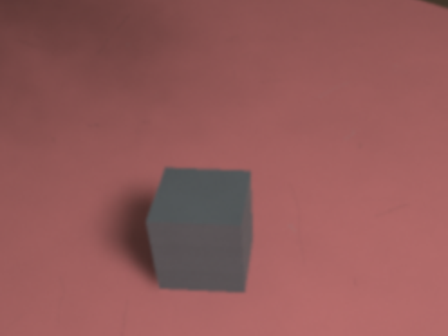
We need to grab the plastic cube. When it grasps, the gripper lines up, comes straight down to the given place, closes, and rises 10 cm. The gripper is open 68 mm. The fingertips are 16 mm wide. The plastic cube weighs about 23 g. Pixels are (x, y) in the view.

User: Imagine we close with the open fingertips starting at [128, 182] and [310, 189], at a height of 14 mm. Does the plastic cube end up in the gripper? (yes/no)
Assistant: no
